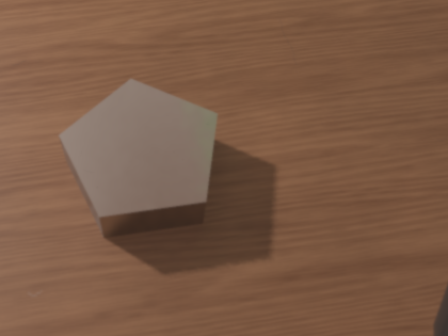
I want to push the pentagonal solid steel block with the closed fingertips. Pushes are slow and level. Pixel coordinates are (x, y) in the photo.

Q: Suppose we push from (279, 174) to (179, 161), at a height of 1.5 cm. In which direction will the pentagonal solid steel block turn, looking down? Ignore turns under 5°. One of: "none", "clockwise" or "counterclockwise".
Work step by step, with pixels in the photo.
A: In the photo, it goes mostly left.
The center of mass is at (143, 159). Projected to the push's height, it's at (142, 153).
The push's line passes through the center of mass.
Pushing left, through the center of mass, slides it with almost no turn.
Answer: none
